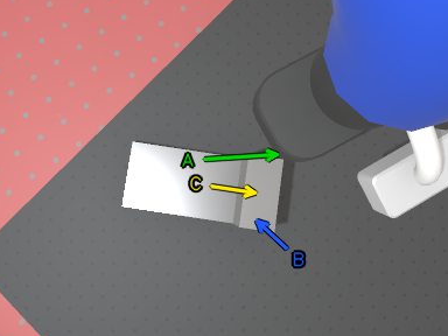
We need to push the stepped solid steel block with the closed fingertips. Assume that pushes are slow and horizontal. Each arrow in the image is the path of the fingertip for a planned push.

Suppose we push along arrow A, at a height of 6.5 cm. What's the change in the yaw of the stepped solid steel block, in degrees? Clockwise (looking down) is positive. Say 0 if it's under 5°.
23
